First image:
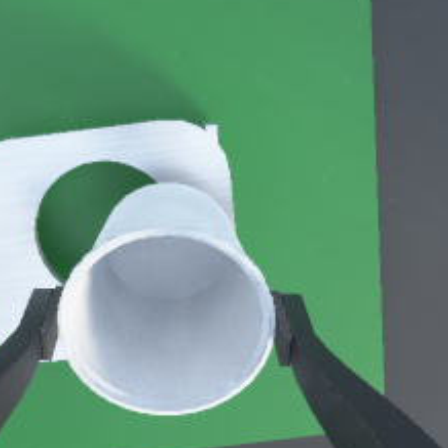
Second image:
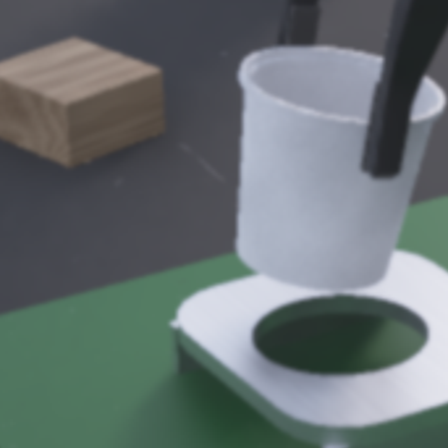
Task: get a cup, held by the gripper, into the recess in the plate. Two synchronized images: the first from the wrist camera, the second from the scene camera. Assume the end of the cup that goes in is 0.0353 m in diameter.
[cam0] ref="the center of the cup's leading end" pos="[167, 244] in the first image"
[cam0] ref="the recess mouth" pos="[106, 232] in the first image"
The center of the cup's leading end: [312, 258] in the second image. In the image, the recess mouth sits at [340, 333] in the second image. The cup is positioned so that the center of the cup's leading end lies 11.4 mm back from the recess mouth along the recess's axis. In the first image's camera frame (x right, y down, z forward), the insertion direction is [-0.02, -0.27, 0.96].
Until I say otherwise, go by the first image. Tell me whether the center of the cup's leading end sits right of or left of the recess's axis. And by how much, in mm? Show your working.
Leading end at [167, 244], recess at [106, 232]
Gap along the axis ≈ 11.4 mm
Pushed straight in, it lands at [166, 234]
Its miss has a component of 60.4 px right
Scale that way ≈ 3.49 px/mm
Offset = 60.4 / 3.49 = 17.3 mm
Answer: 17.3 mm right
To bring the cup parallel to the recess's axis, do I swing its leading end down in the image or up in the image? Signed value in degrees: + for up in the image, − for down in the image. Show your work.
Leading end at [167, 244]
30 mm back along its center line: [166, 297]
If it were straight, that would be at [172, 276]
The difference has a component of 21.5 px down in the image
At about 4.13 px/mm, that's 21.5 / 4.13 = 5.2 mm
Its tail end leans asin(5.2 / 30) = 10° that way, so its leading end points up in the image
Answer: -10
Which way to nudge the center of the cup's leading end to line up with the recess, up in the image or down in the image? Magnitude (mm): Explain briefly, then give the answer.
Leading end at [167, 244], recess at [106, 232]
Gap along the axis ≈ 11.4 mm
Pushed straight in, it lands at [166, 234]
Its miss has a component of 2.8 px down in the image
Scale that way ≈ 3.38 px/mm
Offset = 2.8 / 3.38 = 0.8 mm
Answer: 0.8 mm up
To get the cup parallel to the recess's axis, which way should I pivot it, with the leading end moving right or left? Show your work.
Leading end at [167, 244]
30 mm back along its center line: [166, 297]
If it were straight, that would be at [172, 276]
The difference has a component of 5.5 px left
At about 4.35 px/mm, that's 5.5 / 4.35 = 1.3 mm
Its tail end leans asin(1.3 / 30) = 2° that way, so its leading end points right
Answer: left
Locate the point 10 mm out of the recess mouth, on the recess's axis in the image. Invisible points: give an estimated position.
[104, 240]
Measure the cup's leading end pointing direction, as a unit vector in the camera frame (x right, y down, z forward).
[0.02, -0.44, 0.90]
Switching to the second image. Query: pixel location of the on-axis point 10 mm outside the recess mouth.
[339, 294]
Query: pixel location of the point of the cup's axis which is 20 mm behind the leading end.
[326, 179]
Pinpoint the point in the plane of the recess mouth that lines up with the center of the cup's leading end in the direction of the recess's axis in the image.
[313, 302]
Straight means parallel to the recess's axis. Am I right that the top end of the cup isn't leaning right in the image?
No
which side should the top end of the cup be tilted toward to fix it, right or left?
left
